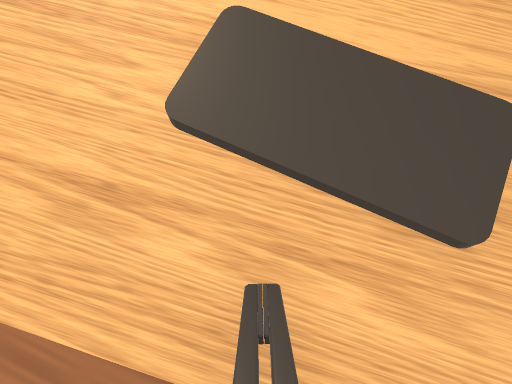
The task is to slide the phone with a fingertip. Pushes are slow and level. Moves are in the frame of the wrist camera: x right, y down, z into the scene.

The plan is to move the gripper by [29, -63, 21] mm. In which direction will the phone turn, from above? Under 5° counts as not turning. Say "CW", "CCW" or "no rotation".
no rotation
